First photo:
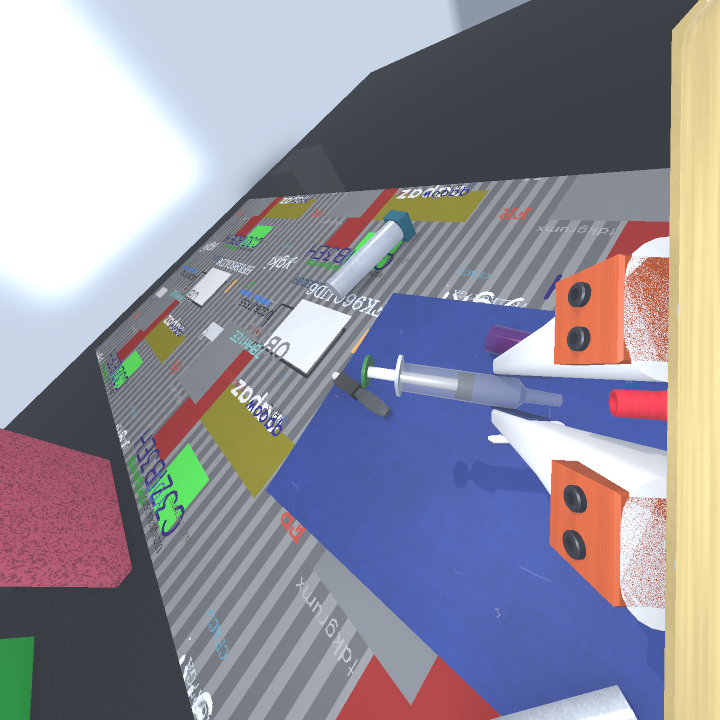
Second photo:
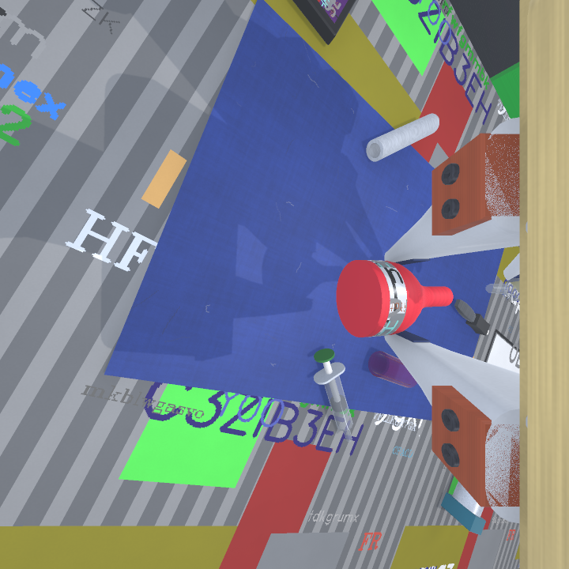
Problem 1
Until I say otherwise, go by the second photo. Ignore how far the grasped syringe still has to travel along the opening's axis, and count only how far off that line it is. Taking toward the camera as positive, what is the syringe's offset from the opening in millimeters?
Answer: 10.3 mm
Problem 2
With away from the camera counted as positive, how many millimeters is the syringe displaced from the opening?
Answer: -10.3 mm
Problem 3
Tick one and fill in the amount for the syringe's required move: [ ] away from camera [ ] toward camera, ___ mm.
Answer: Away from camera, 10.3 mm
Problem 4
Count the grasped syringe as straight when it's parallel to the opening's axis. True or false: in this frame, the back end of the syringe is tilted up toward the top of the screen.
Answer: False
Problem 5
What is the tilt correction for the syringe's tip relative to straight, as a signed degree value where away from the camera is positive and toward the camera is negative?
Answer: -11°
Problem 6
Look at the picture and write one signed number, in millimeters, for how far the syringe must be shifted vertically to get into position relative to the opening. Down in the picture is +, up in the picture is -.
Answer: +3.7 mm
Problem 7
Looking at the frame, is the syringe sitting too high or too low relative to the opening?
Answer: Too high
